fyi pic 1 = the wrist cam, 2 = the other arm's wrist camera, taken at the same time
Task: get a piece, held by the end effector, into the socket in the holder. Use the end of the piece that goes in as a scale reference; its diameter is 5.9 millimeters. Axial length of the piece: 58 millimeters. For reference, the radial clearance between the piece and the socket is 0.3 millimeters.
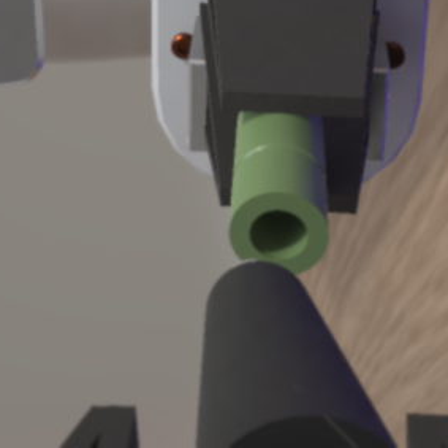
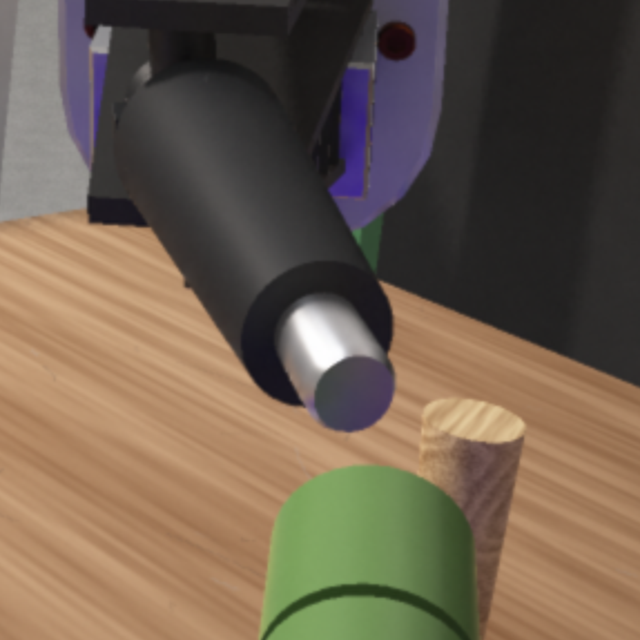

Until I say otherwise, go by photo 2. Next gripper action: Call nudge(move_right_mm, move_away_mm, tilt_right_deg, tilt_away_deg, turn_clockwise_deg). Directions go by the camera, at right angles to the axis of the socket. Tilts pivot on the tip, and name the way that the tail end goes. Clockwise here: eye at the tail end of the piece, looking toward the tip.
nudge(1.5, 2.6, 19, -7, 0)
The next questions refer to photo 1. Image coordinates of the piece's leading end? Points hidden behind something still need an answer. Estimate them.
(252, 284)
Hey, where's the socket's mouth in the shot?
(278, 234)
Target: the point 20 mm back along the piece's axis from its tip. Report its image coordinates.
(270, 366)
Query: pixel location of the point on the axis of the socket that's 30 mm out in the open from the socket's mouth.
(275, 444)
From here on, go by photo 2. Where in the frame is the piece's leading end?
(354, 394)
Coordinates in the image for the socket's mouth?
(372, 550)
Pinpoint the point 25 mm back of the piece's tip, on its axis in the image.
(258, 235)
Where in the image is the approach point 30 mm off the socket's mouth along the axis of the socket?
(383, 267)
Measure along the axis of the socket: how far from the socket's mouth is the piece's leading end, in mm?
11 mm
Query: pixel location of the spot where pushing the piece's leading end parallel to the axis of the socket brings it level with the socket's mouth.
(346, 508)
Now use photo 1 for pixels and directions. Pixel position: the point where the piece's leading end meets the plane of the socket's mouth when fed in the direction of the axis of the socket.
(254, 223)
